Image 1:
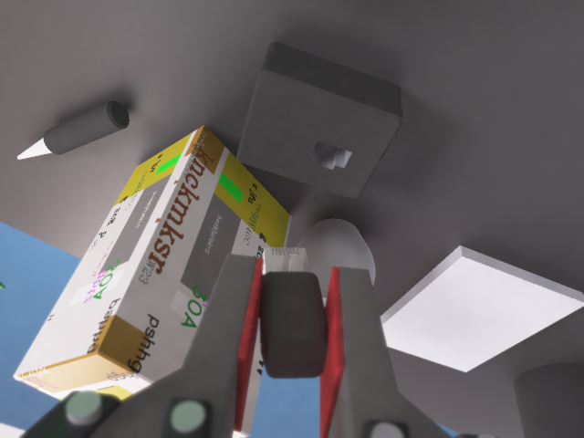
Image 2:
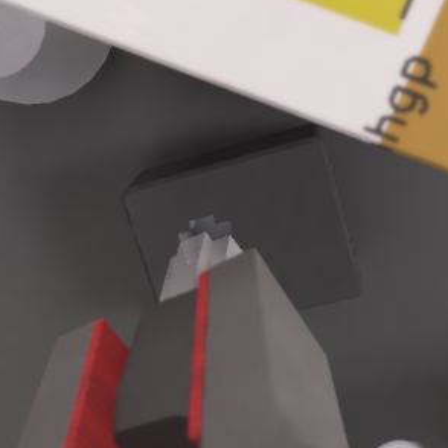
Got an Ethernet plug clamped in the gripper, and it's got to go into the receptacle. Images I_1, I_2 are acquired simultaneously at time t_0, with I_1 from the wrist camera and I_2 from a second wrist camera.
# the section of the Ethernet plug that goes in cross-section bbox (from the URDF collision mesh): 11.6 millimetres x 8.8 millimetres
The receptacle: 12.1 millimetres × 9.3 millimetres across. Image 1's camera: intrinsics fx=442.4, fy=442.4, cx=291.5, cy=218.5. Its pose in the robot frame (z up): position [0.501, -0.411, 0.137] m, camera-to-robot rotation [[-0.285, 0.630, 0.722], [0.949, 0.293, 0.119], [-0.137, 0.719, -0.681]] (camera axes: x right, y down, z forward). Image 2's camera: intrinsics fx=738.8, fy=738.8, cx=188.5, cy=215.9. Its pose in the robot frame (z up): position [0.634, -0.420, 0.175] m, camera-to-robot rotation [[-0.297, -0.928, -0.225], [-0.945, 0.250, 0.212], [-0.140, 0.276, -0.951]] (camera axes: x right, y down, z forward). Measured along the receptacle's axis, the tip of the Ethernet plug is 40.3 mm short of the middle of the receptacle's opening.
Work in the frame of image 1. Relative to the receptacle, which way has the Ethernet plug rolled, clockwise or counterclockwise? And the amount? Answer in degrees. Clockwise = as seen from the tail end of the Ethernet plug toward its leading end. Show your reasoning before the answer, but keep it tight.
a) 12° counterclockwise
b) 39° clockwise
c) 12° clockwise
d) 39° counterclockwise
Across its leading end, its midline runs from [263, 256] to [304, 256]
Matched to the receptacle, that would run from [263, 252] to [303, 260]
So it's rolled about 12° counterclockwise
So: a
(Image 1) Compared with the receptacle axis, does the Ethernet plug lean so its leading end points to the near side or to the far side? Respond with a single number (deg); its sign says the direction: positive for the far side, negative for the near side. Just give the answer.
17
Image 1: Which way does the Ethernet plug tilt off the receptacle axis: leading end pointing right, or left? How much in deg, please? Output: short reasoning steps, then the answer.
Leading end at [283, 256]
30 mm back along its center line: [293, 334]
If it were straight, that would be at [264, 355]
The difference has a component of 25.5 px right
At about 4.35 px/mm, that's 25.5 / 4.35 = 5.9 mm
Its tail end leans asin(5.9 / 30) = 11° that way, so its leading end points left
So: 11° left
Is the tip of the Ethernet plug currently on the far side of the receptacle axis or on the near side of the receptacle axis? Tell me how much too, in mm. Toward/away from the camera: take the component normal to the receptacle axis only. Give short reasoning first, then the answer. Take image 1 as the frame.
Image 1: leading end at [283, 256], receptacle at [330, 154]
Image 2: leading end at [210, 259], receptacle at [208, 242]
Let g be the gap along the axis, d the offset away from image 1's camera, and s the offset to the right in image 1
s ≈ -9.4 mm
In image 1 it looks 29.7 mm out along the axis: 0.62 g + 0.79 d + 0.04 s = 29.7
In image 2 it looks 2.6 mm out along the axis: 0.33 g - 0.63 d + 0.7 s = 2.6
Solving: g = 40.2 mm, d = 6.5 mm
So: 6.5 mm to the far side
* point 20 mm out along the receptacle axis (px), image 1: [325, 195]
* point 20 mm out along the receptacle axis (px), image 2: [196, 273]
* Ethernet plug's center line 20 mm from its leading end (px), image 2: [191, 348]
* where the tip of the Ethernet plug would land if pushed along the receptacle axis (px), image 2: [231, 198]
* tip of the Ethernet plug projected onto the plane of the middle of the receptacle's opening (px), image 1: [301, 165]
